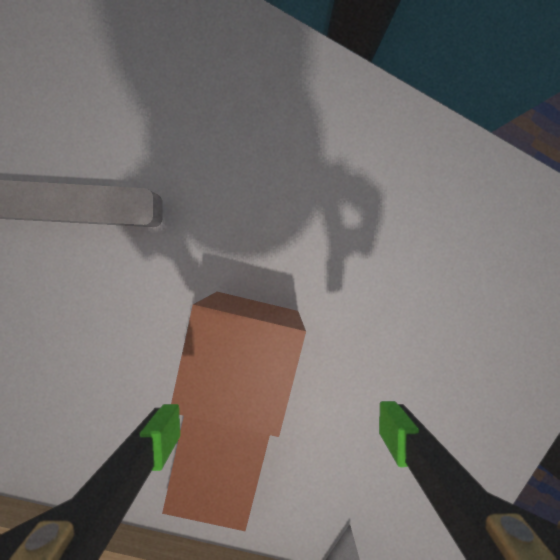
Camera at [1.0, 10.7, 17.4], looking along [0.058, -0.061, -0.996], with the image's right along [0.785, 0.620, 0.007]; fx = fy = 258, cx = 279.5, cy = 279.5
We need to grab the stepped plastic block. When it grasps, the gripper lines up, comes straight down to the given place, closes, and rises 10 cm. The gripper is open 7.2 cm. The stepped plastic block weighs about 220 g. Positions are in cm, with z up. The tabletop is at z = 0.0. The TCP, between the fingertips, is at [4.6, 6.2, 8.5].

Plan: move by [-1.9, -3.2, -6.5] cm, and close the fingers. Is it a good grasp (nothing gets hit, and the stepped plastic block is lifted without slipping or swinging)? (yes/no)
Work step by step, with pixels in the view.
Open fingertips: [163, 375] and [280, 373]
Their height above the table: 1.9 cm
Way in: a finger hits the stepped plastic block at [291, 388].
Answer: no
